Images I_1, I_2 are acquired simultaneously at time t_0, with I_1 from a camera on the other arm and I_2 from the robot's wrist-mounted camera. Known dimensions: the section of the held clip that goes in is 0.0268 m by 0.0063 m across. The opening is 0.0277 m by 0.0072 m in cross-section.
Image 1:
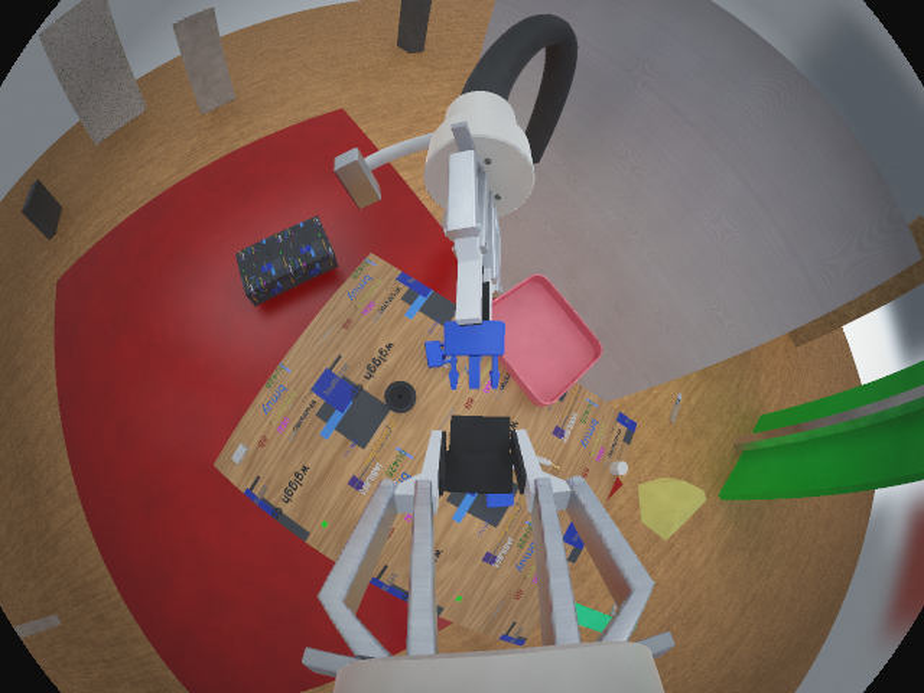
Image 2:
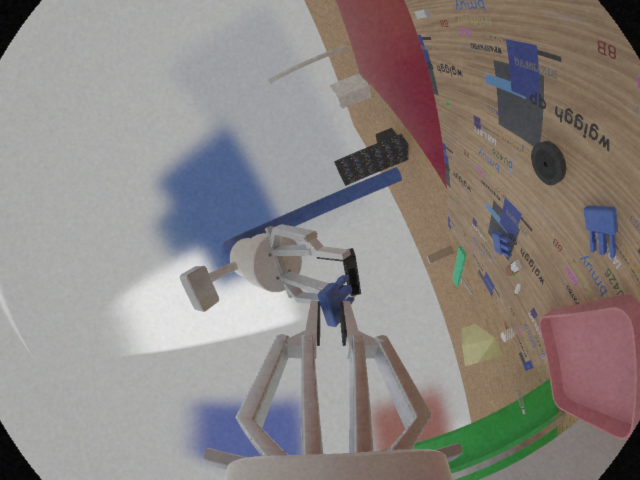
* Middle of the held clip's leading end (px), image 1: (474,387)
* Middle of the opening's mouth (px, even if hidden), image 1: (480,418)
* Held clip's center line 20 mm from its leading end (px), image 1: (474,350)
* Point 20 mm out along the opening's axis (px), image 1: (481,382)
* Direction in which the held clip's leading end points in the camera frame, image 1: [0.00, 0.98, 0.17]
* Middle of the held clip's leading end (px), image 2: (348,287)
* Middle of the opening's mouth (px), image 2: (353,281)
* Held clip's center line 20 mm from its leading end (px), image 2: (336,300)
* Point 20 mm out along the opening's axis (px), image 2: (356,293)
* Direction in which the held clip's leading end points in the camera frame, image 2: [0.55, -0.36, 0.75]
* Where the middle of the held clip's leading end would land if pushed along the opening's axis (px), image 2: (346,279)
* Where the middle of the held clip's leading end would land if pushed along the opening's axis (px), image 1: (473,415)
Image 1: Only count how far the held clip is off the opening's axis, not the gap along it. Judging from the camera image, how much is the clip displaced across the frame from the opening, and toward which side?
4 mm toward the left
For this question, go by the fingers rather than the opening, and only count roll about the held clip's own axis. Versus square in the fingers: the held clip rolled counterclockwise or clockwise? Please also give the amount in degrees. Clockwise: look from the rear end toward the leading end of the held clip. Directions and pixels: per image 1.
21° counterclockwise
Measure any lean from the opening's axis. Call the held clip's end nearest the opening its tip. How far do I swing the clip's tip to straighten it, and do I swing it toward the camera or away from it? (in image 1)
34°, toward the camera
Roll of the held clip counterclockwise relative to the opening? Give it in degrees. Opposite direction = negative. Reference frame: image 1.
5
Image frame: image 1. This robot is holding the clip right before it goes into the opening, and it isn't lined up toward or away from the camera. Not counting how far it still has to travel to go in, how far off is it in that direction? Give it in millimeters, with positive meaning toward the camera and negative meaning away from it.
+6 mm
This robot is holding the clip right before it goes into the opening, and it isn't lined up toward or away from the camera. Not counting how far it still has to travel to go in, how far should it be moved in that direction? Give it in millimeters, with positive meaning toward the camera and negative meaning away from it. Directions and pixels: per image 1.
-6 mm
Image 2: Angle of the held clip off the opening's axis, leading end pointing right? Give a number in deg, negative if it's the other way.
34
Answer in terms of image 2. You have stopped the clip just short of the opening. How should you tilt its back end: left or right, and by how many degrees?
Right, 34°
